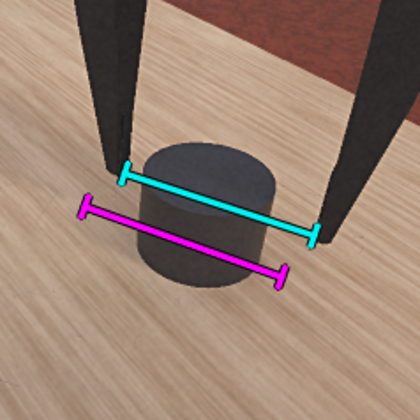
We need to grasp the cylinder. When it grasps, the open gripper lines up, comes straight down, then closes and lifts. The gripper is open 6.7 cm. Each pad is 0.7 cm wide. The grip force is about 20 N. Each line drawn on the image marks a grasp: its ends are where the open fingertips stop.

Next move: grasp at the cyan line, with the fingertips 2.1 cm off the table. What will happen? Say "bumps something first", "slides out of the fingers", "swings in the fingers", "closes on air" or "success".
success
